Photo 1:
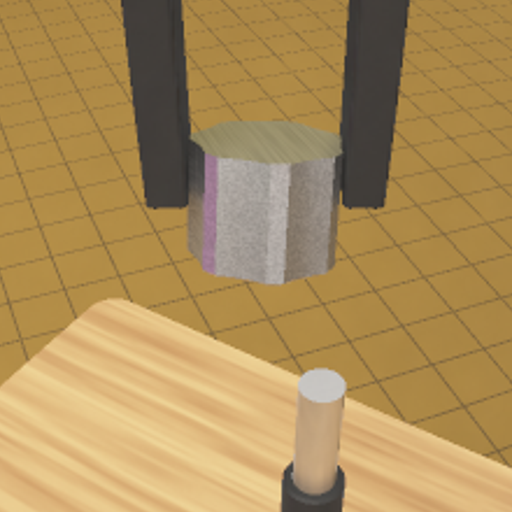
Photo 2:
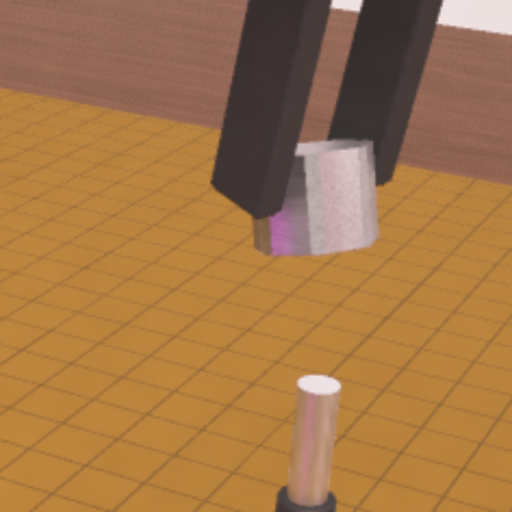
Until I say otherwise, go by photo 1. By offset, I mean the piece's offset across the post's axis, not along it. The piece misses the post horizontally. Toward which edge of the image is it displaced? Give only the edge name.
left
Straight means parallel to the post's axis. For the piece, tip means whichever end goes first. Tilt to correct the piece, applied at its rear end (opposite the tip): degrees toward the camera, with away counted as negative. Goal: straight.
15°
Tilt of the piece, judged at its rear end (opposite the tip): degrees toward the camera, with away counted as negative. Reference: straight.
-15°
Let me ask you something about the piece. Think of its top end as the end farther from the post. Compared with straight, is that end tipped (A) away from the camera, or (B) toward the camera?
A
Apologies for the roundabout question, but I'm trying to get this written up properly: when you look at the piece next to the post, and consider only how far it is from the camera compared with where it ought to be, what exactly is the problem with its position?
It's too close to the camera
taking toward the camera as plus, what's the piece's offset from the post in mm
+6.1 mm
